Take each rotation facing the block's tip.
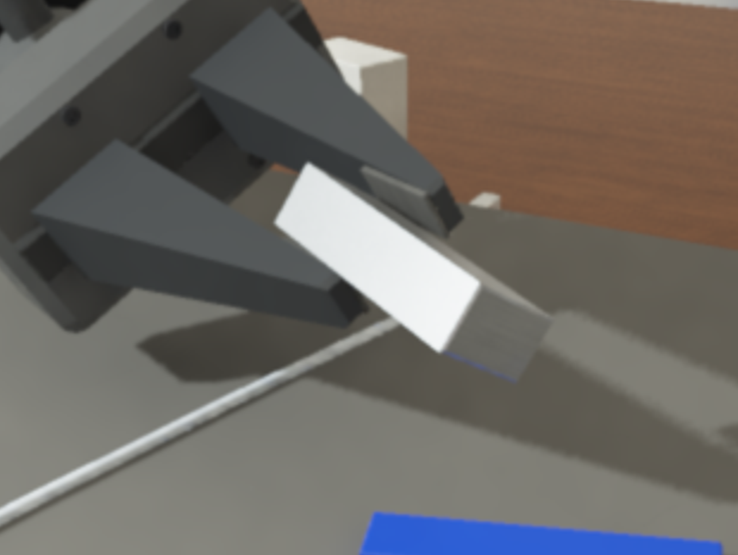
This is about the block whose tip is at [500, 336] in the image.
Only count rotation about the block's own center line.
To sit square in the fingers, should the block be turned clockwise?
Yes
